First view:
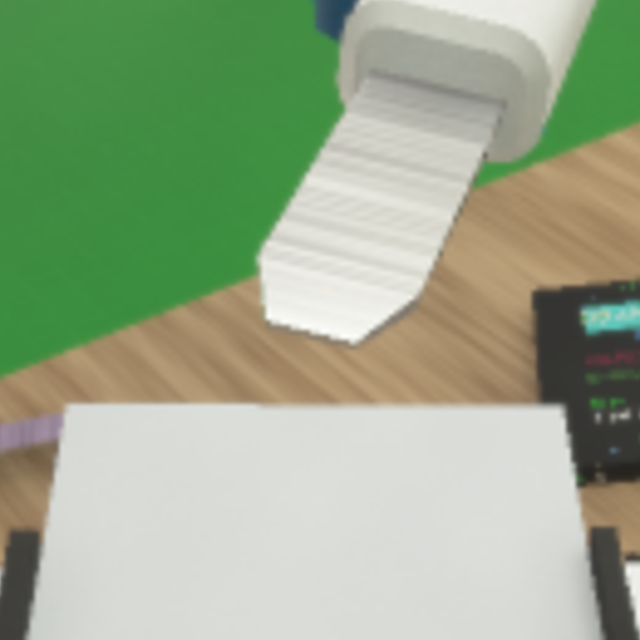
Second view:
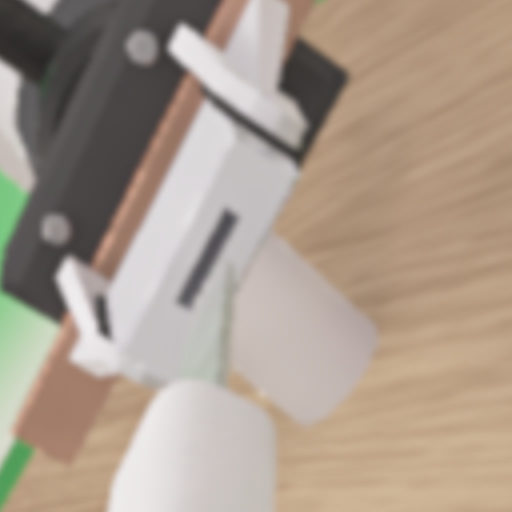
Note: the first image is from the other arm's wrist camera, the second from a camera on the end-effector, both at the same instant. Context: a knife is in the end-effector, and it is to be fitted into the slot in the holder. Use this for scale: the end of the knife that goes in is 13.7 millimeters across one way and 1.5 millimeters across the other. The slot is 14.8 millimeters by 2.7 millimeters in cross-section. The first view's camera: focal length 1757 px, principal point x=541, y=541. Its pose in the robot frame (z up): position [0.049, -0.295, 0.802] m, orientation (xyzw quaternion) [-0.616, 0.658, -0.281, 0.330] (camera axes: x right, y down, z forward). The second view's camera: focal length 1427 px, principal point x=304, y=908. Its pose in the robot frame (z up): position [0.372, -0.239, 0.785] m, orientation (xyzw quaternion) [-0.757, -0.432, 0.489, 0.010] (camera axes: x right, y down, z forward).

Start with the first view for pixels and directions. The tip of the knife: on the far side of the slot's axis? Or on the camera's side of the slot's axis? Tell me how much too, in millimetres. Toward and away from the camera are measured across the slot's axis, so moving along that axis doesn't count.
Camera's side, 0.5 mm
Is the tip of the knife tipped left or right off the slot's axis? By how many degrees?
Left, 17 degrees
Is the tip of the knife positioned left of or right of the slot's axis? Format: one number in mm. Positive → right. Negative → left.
0.2
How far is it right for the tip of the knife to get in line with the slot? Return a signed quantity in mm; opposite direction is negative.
-0.2
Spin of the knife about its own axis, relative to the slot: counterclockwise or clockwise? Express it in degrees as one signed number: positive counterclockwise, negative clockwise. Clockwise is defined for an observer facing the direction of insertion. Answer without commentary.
5
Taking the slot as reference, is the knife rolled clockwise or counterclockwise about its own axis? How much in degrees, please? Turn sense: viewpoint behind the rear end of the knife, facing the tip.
Counterclockwise, 5 degrees
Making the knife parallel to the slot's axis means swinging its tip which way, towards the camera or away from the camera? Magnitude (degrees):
0 degrees
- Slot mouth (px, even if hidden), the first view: x=306, y=455
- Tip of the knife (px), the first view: x=310, y=334
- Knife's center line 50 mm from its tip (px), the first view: x=453, y=63
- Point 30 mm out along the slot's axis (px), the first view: x=307, y=235
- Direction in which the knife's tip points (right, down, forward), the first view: [-0.19, 0.64, -0.75]
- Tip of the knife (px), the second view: x=212, y=281
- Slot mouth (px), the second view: x=207, y=260
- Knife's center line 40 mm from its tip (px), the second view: x=196, y=441
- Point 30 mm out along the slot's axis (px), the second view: x=227, y=308
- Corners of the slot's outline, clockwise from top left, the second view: x=224, y=206, x=240, y=217, x=189, y=311, x=174, y=302
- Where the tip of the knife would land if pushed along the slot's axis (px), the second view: x=203, y=259
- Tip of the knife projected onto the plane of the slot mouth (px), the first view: x=310, y=450
